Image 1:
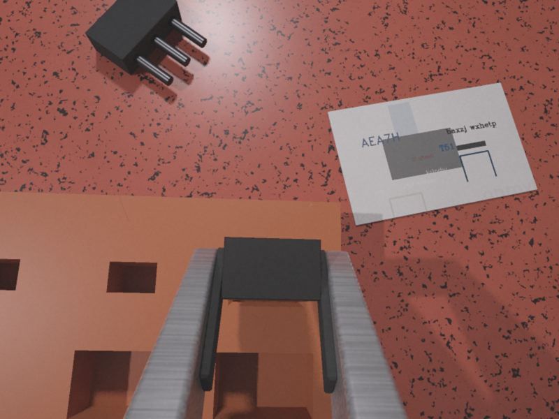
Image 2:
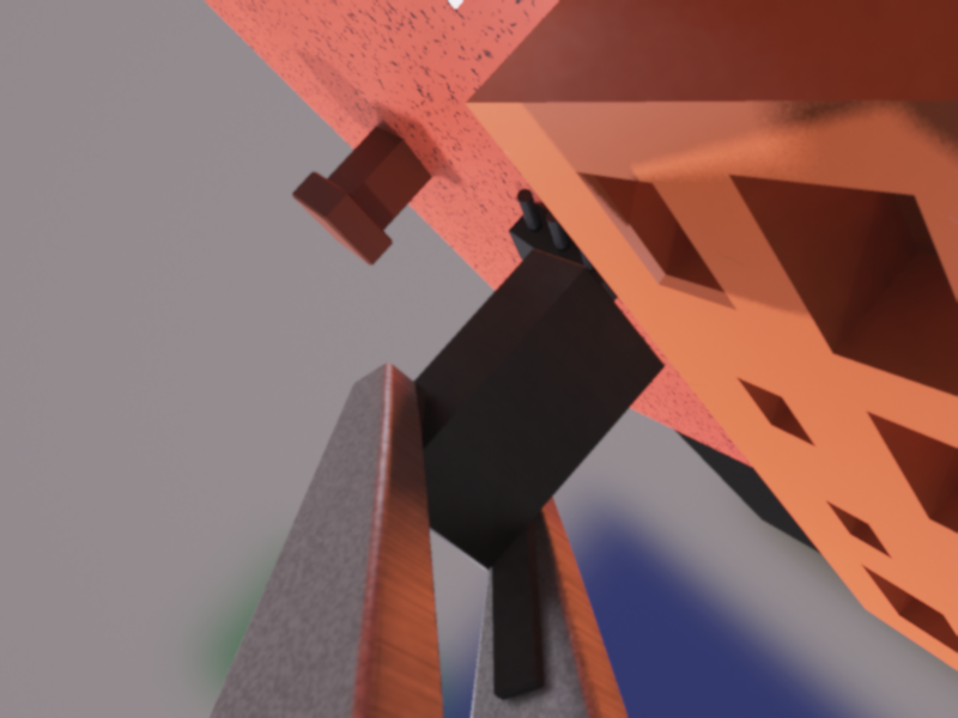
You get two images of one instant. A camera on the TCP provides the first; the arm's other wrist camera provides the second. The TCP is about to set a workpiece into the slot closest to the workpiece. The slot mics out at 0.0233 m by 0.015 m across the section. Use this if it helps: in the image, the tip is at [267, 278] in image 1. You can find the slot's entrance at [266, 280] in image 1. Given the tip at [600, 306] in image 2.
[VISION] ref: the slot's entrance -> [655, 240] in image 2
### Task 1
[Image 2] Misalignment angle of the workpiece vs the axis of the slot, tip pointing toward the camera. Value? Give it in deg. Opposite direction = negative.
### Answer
0
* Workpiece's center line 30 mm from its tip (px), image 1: [270, 271]
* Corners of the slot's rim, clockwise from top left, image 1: [234, 258], [300, 259], [299, 303], [232, 301]
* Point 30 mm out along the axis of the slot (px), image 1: [269, 274]
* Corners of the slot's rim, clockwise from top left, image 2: [585, 179], [650, 189], [725, 302], [659, 280]
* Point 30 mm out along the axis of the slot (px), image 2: [523, 391]
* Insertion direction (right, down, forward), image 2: [0.66, -0.75, 0.07]
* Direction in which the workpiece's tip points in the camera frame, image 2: [0.66, -0.74, 0.07]
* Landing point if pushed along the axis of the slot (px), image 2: [656, 241]
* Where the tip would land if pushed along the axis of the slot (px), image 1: [266, 280]
